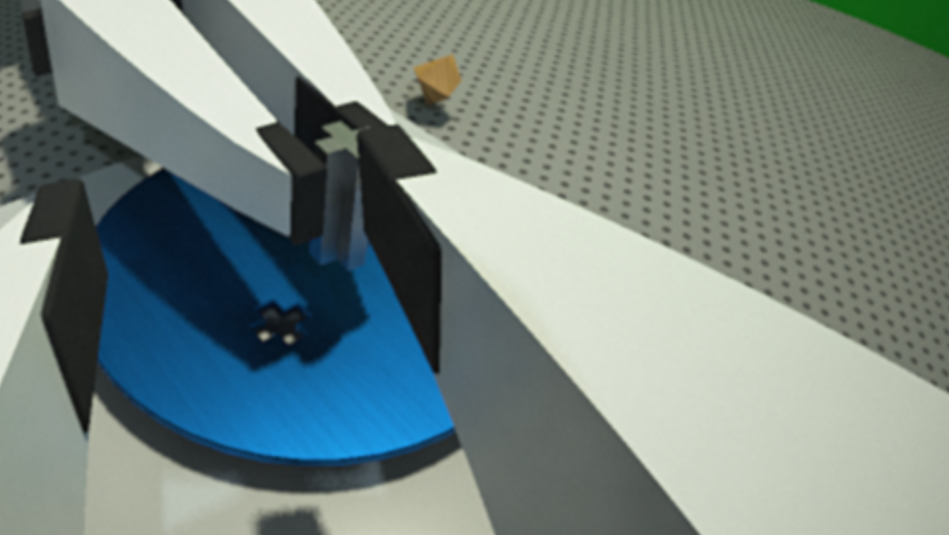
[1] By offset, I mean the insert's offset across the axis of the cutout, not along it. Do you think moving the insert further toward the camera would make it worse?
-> No
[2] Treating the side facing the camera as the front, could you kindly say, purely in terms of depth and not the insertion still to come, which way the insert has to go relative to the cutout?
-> Toward the front
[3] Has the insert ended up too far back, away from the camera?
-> Yes
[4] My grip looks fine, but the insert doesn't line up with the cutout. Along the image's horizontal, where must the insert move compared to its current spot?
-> To the left of it.
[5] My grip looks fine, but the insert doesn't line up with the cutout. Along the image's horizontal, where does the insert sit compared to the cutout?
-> To the right of it.
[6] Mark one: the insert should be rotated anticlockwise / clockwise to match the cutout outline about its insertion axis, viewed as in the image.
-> anticlockwise
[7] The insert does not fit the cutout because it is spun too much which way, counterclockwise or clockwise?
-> clockwise
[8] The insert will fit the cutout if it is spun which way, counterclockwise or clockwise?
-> counterclockwise
